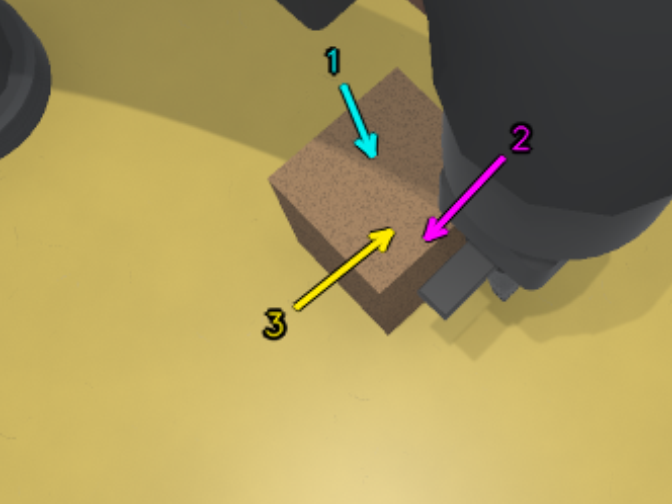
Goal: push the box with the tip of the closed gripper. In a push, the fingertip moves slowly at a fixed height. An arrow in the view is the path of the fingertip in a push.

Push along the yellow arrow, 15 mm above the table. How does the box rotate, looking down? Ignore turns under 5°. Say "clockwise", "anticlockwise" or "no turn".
no turn
